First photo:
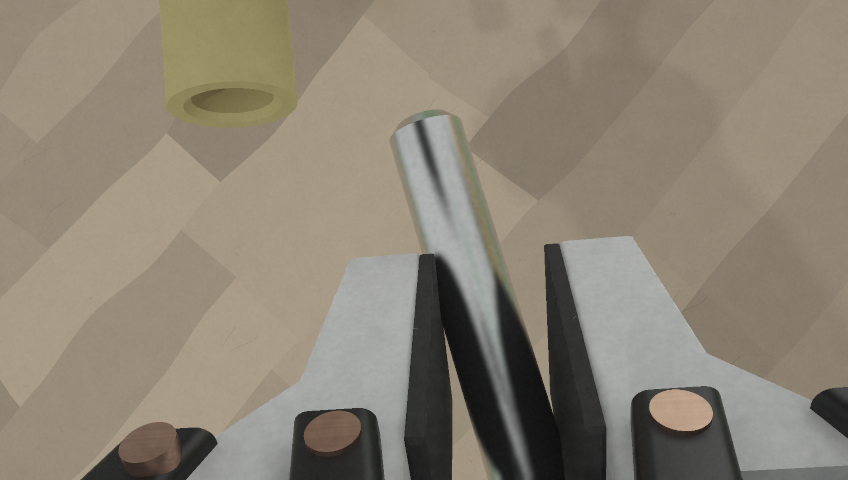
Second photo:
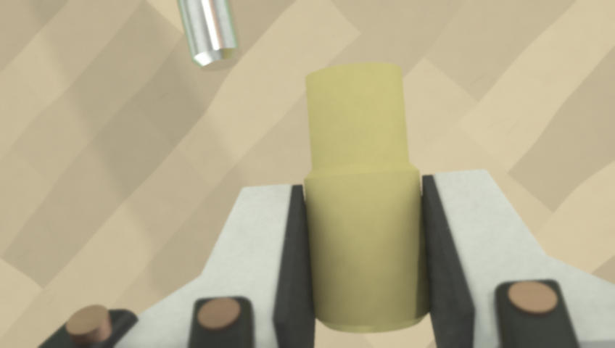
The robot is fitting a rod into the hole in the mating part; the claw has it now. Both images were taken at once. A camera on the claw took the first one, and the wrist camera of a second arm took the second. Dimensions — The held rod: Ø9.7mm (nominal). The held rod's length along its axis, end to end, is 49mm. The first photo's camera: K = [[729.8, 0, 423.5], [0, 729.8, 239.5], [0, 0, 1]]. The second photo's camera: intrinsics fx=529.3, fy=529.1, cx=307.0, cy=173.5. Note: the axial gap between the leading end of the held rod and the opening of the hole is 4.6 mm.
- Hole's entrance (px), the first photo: [233, 106]
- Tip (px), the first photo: [422, 121]
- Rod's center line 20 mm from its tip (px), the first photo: [466, 268]
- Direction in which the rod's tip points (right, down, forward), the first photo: [-0.28, -0.94, 0.18]
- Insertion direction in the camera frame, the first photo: [-0.12, -0.98, 0.16]
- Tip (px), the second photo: [219, 65]
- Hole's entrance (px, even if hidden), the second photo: [353, 74]
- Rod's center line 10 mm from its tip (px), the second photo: [206, 11]
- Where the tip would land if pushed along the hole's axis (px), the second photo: [221, 91]
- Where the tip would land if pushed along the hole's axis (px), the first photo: [417, 86]

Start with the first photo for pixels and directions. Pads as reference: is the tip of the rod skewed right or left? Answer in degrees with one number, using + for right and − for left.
-12

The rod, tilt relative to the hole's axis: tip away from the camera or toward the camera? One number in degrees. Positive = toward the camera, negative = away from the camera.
-2

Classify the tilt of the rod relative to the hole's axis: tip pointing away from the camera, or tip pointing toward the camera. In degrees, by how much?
Away, 2°

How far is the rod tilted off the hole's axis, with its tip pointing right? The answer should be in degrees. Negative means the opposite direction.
-9

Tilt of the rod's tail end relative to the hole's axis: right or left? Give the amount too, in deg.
Right, 9°
